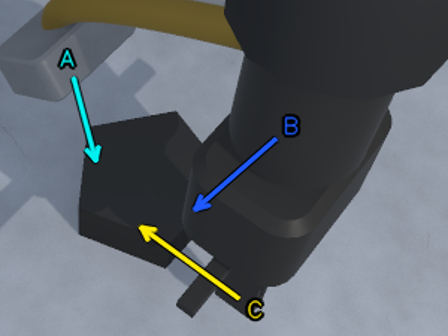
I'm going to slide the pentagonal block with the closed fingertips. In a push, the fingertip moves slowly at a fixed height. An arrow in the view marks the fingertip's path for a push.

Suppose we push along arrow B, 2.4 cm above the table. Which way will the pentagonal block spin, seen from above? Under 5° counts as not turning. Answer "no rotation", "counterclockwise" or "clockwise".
clockwise
